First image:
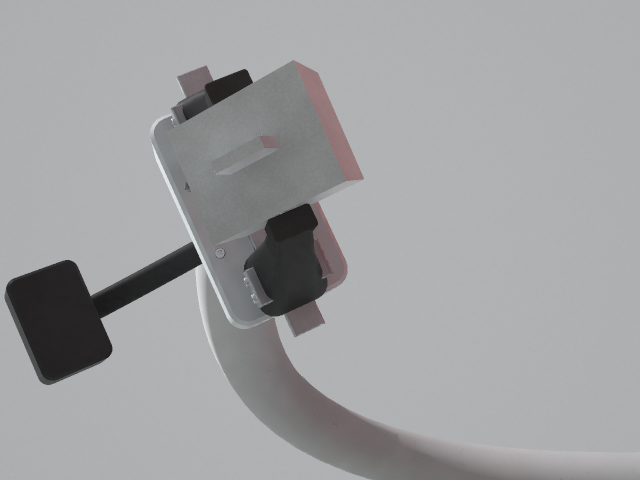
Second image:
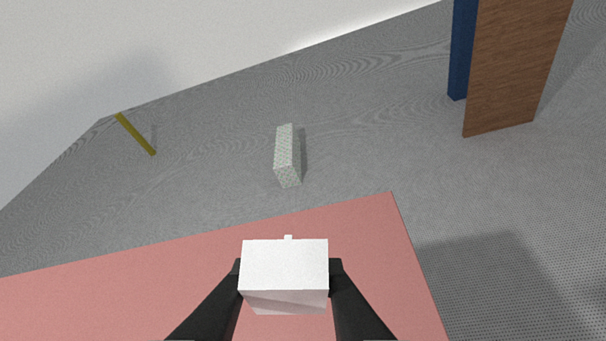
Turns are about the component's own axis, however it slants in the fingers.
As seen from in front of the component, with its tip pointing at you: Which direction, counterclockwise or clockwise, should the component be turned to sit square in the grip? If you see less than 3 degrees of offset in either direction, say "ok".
ok
